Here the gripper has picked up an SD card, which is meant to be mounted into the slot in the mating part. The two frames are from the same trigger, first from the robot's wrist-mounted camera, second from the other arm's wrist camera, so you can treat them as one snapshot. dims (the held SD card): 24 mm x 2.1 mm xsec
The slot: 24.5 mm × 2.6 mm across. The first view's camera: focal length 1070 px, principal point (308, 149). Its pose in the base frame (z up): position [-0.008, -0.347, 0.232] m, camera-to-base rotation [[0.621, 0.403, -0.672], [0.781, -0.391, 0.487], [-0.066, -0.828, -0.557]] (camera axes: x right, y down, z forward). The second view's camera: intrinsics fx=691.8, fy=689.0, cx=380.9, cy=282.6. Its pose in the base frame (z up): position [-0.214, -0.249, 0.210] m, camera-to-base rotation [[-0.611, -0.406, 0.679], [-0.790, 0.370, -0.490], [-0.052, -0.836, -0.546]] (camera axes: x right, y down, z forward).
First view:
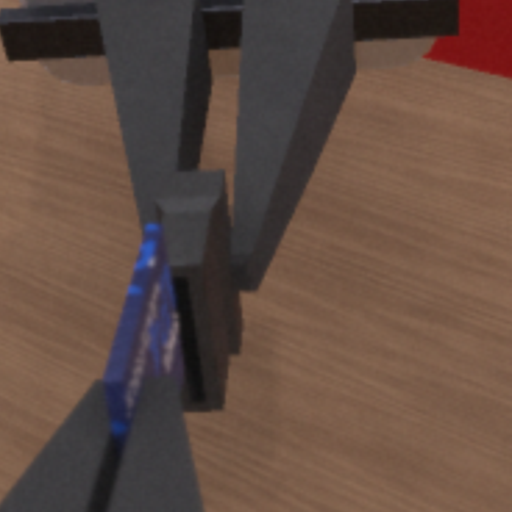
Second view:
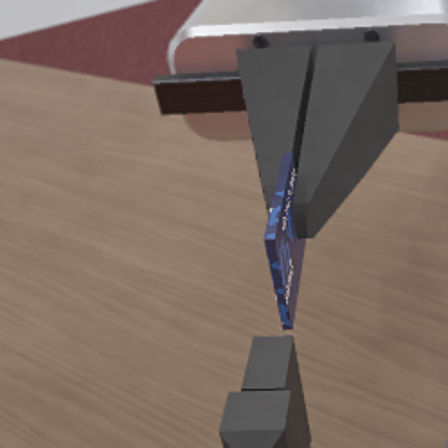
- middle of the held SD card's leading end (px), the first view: (166, 299)
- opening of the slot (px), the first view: (188, 341)
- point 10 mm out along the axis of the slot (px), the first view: (181, 386)
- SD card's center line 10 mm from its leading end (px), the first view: (156, 344)
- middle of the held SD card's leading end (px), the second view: (278, 287)
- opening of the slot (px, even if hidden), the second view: (284, 388)
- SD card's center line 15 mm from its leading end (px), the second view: (287, 241)
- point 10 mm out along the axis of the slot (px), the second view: (290, 354)
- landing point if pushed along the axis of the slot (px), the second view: (270, 326)
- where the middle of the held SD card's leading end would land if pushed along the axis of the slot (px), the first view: (176, 251)
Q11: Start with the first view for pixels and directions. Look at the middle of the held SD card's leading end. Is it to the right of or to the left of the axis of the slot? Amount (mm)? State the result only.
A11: 4.3 mm left
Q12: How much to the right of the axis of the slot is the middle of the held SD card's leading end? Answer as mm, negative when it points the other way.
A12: -4.3
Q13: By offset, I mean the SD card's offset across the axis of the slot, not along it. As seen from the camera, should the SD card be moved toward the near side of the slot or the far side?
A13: far
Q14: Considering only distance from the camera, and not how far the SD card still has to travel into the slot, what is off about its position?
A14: It is too close to the camera
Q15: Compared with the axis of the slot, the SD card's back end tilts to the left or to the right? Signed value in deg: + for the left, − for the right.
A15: 1
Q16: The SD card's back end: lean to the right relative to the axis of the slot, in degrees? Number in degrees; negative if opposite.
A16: -1
